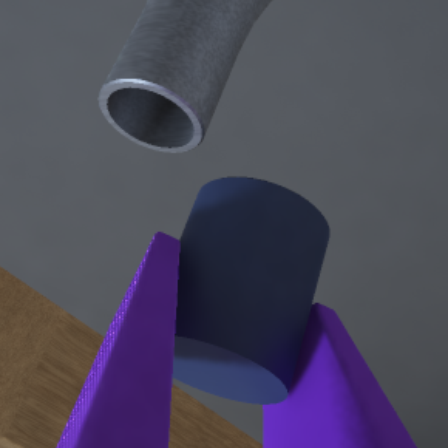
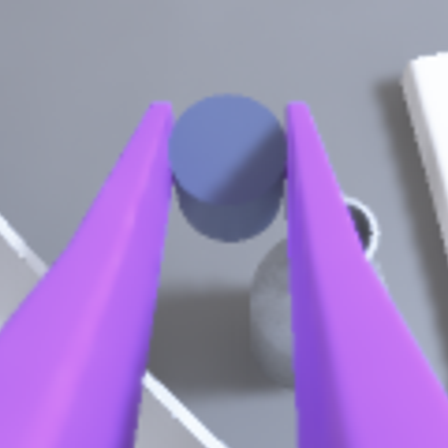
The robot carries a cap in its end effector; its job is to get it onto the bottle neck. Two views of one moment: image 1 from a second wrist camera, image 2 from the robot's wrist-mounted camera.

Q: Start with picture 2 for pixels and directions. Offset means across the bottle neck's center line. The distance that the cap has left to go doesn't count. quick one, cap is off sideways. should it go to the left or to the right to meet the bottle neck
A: to the right

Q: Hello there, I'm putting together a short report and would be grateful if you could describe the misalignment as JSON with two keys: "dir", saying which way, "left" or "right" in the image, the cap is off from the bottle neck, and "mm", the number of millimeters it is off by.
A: {"dir": "left", "mm": 17}

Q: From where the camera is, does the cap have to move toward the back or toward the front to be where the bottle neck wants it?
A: front

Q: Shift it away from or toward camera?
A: Toward

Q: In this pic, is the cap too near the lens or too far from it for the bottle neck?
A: Too far
